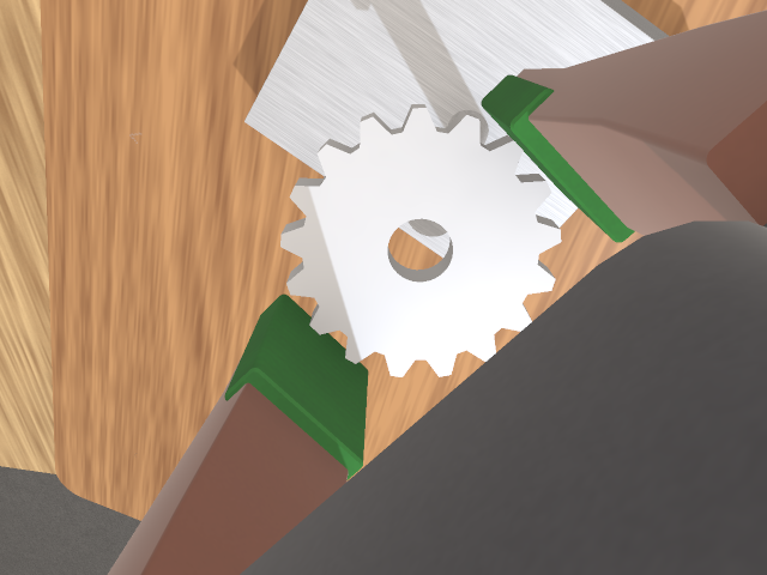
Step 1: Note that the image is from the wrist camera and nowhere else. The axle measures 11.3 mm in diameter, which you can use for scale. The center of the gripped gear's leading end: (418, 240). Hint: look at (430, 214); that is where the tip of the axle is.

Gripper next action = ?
Swing the gripped gear's rear end 8° to the left and 19° away from the viewer, pivoting on its leading end. Then guide it straight on.
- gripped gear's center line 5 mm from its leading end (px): (419, 246)
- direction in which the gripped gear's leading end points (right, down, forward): [0.02, -0.31, 0.95]
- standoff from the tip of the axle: 11.5 mm
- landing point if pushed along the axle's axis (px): (429, 214)
